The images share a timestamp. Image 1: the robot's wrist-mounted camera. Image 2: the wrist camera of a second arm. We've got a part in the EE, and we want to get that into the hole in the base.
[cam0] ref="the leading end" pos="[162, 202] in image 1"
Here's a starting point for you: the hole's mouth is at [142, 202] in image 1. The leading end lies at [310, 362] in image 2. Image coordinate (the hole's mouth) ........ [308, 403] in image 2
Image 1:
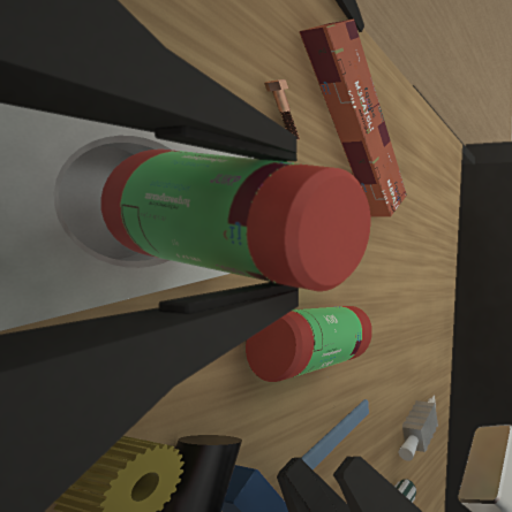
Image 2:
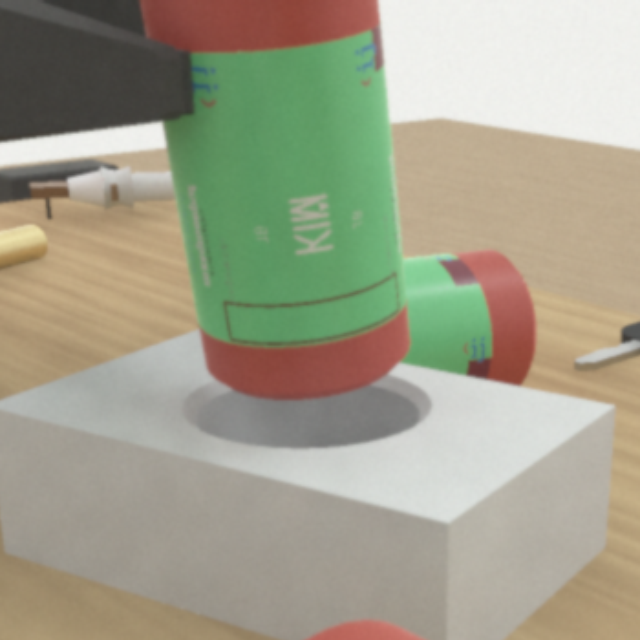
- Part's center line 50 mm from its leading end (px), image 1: [291, 223]
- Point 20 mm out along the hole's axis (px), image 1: [189, 201]
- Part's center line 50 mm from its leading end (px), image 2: [267, 49]
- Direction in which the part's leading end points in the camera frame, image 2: [0.05, 0.86, 0.51]
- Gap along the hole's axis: 7.6 mm
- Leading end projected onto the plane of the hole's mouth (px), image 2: [311, 405]
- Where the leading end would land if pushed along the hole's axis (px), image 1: [145, 203]

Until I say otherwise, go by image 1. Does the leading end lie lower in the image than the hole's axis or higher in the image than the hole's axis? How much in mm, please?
Lower, 0.2 mm

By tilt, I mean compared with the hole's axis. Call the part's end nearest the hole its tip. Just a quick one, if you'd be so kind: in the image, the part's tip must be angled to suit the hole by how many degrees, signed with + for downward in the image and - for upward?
+7.6°

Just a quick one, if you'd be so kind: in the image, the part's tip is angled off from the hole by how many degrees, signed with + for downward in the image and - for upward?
-7.6°

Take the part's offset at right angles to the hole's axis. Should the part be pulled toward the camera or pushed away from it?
pulled

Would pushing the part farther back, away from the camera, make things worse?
Yes

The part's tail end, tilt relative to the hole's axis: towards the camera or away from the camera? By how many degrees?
Towards, 1.2°

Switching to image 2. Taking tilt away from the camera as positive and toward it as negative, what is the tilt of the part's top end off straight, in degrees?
-5.4°

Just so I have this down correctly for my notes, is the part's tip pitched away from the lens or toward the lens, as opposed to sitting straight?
Away

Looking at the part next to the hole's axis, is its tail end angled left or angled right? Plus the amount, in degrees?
Left, 5.5°

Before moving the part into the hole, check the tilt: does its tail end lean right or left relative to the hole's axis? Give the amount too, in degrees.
Left, 5.5°
